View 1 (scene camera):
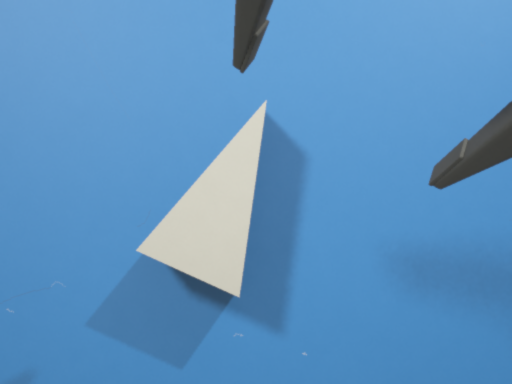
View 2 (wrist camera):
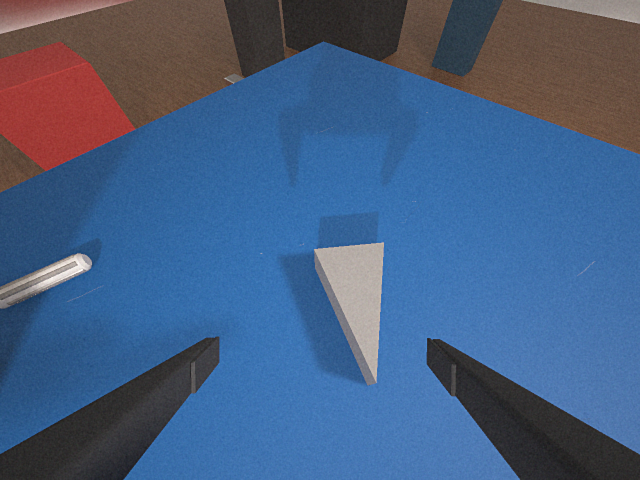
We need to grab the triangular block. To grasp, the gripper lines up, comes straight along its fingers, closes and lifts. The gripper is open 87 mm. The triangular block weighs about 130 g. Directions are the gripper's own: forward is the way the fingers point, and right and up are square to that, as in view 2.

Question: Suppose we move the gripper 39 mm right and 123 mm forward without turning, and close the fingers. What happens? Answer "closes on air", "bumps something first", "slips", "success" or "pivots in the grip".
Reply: success

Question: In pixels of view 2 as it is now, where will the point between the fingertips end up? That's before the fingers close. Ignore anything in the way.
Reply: [365, 284]
